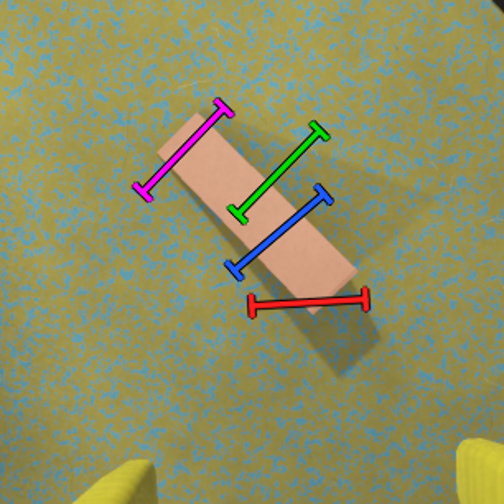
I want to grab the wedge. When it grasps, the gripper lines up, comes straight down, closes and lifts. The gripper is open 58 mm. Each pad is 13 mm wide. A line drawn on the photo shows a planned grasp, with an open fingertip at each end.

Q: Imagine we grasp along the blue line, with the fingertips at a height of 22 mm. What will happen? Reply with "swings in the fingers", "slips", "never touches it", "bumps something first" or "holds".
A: holds
